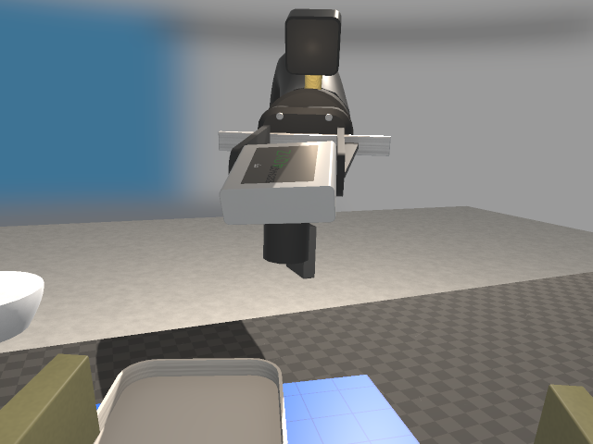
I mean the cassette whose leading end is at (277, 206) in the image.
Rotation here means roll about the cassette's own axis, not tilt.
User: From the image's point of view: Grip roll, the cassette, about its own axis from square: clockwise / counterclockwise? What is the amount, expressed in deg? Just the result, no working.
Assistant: 5° counterclockwise
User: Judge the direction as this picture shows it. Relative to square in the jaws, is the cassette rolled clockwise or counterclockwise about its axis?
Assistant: Counterclockwise
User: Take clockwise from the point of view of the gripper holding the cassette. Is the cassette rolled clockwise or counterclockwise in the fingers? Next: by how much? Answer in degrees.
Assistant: 5° clockwise
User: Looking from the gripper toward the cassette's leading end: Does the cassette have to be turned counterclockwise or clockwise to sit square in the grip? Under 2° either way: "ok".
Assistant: Counterclockwise
